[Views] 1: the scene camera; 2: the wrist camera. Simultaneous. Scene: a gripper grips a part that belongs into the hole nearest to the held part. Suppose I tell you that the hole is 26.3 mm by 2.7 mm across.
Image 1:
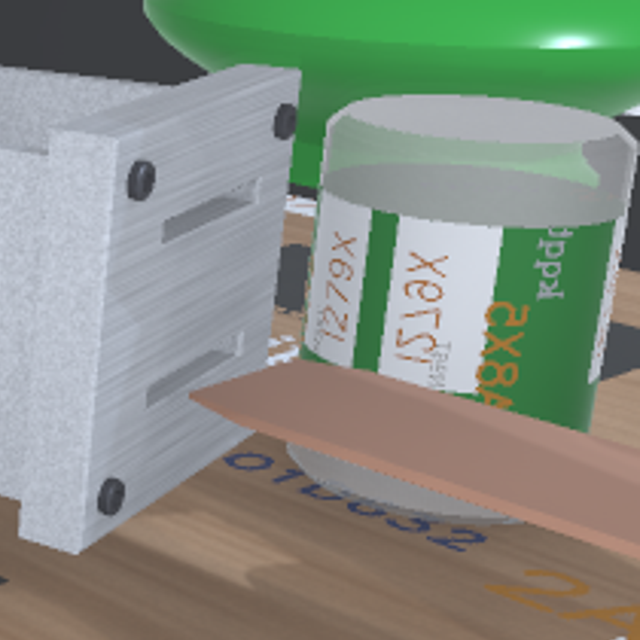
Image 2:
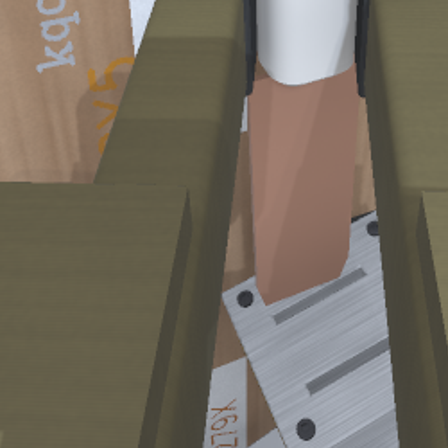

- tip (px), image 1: (243, 377)
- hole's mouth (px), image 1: (196, 371)
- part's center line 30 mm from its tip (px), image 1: (500, 457)
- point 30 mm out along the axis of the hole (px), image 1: (474, 434)
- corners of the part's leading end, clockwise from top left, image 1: (189, 391), (295, 359), (294, 364), (189, 397)
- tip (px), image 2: (302, 290)
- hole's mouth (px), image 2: (319, 294)
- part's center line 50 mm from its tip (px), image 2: (304, 145)
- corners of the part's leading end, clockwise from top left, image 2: (265, 303), (337, 275), (338, 277), (266, 305)
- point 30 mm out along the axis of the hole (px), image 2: (297, 226)
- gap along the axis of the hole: 4.1 mm
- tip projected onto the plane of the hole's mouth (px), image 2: (305, 298)
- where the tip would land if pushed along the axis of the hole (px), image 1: (208, 370)

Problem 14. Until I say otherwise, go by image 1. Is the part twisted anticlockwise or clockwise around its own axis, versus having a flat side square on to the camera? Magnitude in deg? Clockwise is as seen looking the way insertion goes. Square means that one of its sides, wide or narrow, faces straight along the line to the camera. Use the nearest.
anticlockwise, 21°

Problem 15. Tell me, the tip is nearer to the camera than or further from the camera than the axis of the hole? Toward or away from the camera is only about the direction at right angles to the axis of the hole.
further

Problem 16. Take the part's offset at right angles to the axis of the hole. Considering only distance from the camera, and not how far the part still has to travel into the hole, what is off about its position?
It is too far from the camera

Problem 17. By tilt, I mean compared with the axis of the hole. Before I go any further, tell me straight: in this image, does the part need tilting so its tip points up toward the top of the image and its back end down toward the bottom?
No

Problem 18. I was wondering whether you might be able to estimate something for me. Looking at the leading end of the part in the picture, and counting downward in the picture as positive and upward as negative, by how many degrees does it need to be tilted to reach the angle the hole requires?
+4°

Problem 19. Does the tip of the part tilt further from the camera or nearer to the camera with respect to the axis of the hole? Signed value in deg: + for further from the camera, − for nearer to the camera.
+12

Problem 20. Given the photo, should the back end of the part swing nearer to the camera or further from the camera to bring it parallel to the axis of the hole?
further

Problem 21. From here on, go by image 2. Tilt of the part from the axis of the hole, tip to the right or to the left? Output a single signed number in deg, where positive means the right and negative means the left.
-12

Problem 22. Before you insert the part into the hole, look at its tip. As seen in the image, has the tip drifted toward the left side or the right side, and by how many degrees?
The left side, 12 degrees
